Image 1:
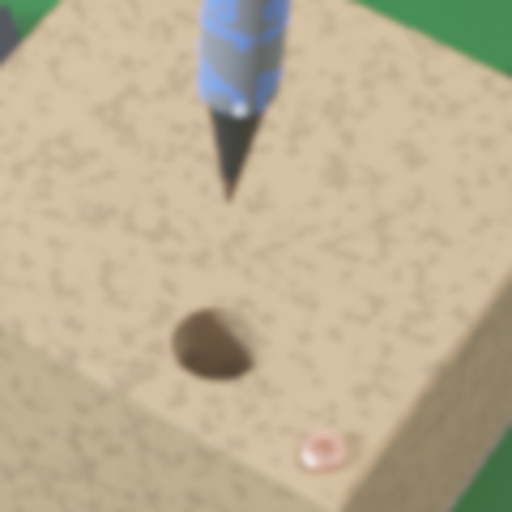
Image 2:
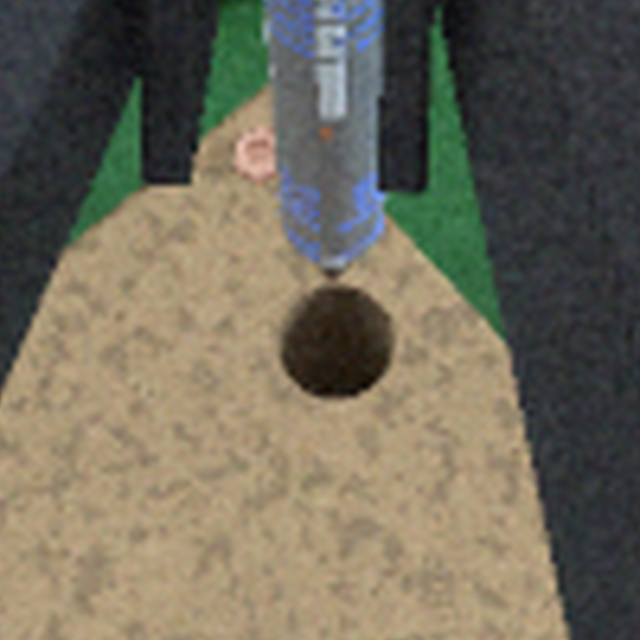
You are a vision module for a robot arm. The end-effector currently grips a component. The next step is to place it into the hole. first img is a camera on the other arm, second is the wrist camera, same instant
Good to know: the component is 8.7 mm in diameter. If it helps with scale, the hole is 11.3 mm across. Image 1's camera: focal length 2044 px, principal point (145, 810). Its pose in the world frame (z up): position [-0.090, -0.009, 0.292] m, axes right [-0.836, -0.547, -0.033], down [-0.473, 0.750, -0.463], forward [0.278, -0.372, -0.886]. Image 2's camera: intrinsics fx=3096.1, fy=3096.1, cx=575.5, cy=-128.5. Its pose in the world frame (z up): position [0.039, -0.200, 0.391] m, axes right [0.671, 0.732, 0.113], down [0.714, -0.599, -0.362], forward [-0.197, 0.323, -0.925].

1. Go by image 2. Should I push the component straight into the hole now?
Yes. It's lined up and straight, so guide it straight in.
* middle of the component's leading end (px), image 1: (228, 200)
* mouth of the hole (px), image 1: (216, 344)
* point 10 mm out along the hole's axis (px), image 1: (222, 289)
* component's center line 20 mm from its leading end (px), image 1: (241, 63)
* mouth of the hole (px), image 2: (336, 342)
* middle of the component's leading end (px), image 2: (334, 276)
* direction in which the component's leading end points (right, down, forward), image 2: [-0.06, 0.41, 0.91]
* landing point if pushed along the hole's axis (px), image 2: (336, 350)
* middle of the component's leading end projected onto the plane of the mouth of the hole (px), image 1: (215, 338)
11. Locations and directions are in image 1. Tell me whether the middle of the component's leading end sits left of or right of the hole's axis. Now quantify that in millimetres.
left, 0.3 mm
